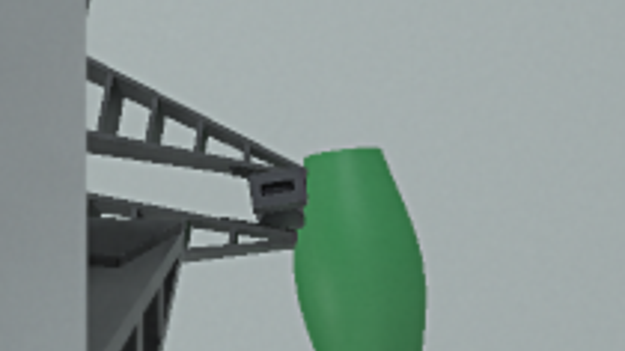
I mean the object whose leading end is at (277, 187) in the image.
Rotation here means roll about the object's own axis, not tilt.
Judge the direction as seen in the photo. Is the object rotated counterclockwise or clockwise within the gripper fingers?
Counterclockwise
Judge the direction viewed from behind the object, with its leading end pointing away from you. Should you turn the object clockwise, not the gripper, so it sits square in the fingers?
No
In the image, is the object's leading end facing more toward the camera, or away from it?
Toward
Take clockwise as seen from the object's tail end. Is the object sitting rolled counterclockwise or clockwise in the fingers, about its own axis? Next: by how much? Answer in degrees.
Clockwise, 19°
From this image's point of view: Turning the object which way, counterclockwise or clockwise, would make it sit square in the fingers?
Clockwise
